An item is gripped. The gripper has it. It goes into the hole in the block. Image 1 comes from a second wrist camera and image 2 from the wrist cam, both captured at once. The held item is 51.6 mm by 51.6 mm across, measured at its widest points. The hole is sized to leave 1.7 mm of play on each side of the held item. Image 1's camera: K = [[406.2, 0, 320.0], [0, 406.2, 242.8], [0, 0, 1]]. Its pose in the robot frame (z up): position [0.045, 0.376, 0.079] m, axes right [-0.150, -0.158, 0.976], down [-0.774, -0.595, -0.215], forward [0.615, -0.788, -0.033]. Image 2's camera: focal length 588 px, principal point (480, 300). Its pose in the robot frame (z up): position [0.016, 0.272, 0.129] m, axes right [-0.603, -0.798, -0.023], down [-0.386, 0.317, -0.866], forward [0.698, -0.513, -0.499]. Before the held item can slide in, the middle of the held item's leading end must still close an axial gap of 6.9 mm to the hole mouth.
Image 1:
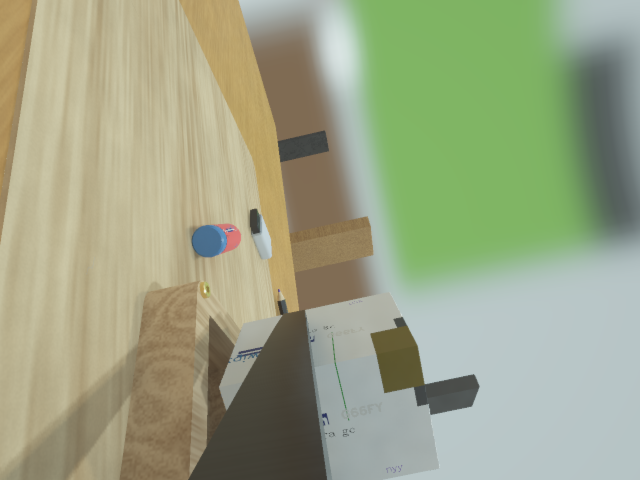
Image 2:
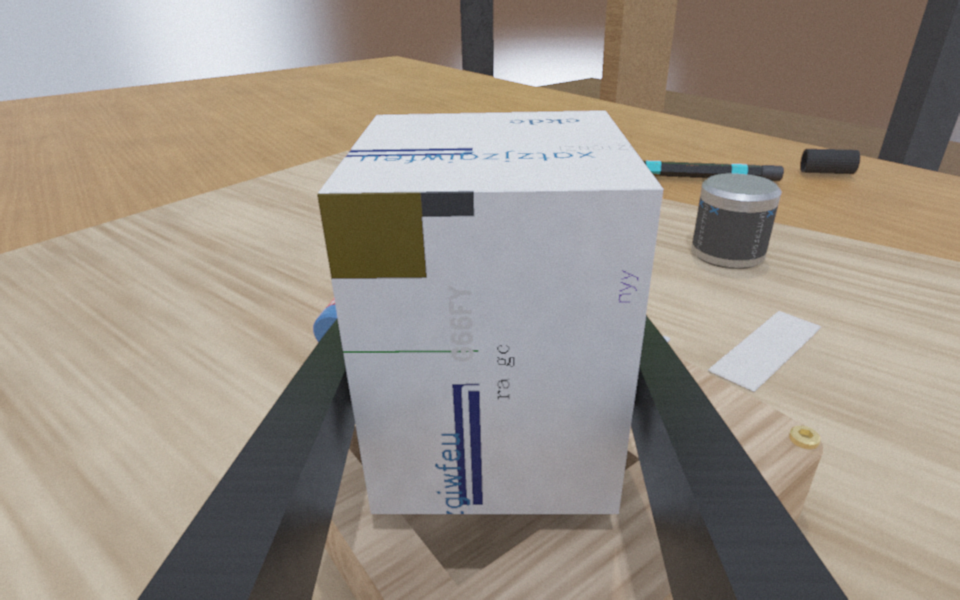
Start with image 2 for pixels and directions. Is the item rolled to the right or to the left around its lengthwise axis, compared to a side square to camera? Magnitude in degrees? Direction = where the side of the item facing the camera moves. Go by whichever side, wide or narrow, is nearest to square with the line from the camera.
1 degree left
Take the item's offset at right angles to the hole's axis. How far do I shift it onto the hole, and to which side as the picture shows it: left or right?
2.6 mm to the left
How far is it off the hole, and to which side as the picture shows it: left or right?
2.6 mm to the right
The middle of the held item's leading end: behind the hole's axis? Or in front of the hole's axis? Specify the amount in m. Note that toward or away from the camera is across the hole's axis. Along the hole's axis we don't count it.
0.0012 m in front
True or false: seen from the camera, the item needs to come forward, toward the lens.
False
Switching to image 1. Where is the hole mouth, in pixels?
(232, 400)
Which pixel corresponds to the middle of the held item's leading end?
(249, 404)
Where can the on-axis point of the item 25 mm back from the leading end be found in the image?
(306, 392)
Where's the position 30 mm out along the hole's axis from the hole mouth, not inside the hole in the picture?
(300, 386)
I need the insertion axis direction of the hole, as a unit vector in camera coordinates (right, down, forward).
[-0.98, 0.22, 0.03]
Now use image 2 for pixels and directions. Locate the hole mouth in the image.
(484, 446)
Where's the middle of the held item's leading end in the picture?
(494, 429)
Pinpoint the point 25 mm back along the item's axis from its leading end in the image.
(492, 345)
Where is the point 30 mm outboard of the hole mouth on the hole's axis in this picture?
(481, 349)
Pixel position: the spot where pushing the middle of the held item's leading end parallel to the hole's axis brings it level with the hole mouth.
(494, 449)
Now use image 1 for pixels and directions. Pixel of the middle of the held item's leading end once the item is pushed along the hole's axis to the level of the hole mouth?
(233, 407)
